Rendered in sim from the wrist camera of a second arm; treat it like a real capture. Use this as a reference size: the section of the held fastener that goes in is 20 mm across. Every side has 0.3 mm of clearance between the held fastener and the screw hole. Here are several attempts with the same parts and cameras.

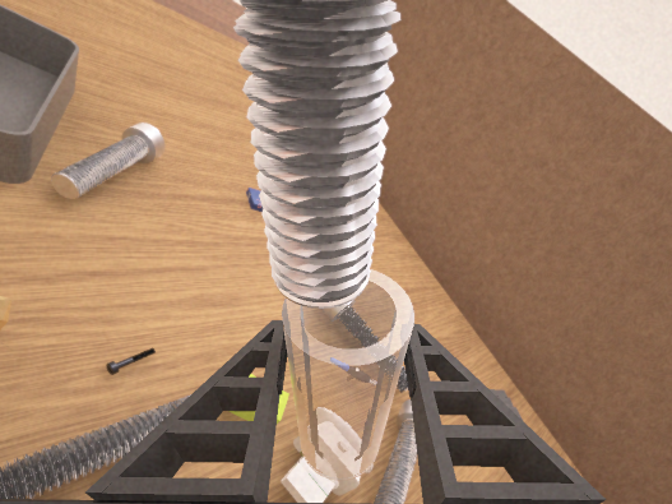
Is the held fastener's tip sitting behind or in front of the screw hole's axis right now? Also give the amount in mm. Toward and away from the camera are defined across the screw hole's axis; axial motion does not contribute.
behind, 3.0 mm
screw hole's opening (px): (348, 309)
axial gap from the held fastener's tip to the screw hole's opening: 7.1 mm

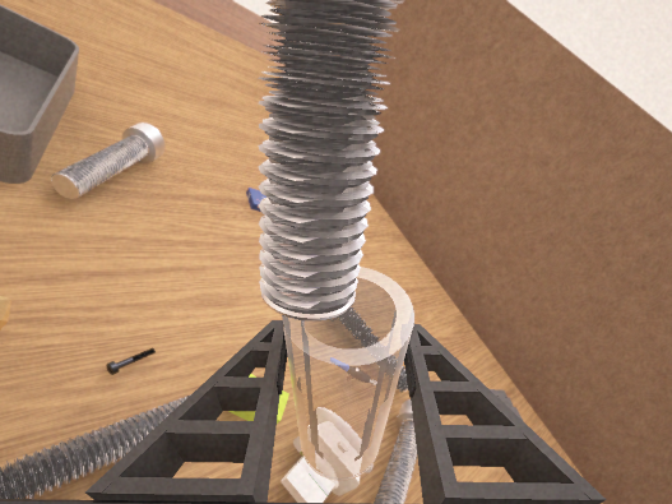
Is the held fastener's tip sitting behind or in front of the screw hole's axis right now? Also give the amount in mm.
behind, 1.3 mm
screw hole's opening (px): (348, 309)
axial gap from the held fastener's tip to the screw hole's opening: 3.1 mm

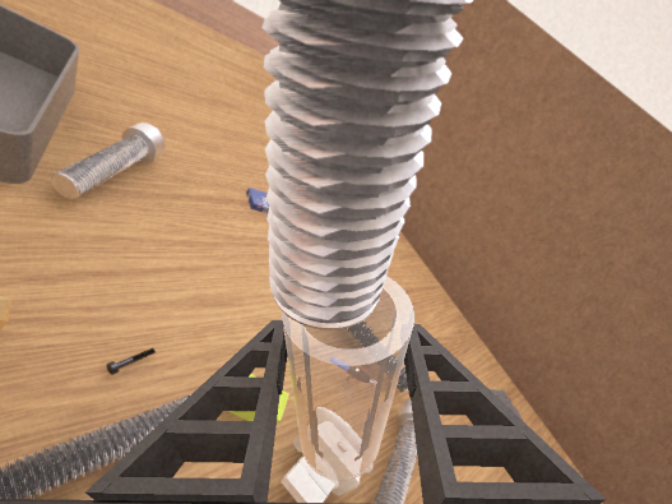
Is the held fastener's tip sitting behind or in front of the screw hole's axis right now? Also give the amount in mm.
in front, 5.4 mm
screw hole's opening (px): (348, 309)
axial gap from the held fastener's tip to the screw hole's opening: 11.5 mm

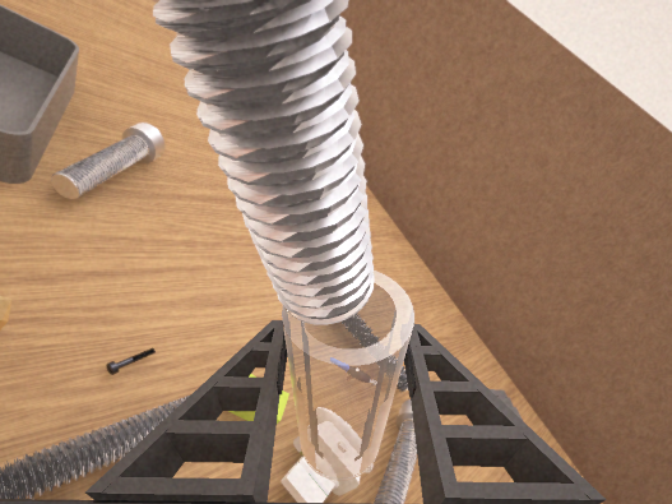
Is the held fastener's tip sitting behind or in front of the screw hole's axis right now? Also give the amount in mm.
behind, 1.3 mm
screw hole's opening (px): (348, 309)
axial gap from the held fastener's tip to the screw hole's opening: 5.3 mm

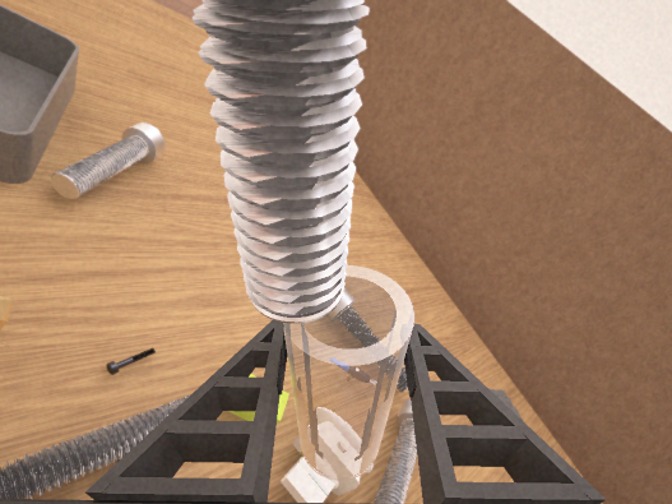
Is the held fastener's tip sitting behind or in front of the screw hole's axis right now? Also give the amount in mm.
behind, 1.6 mm
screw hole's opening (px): (348, 309)
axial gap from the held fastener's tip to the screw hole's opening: 4.9 mm
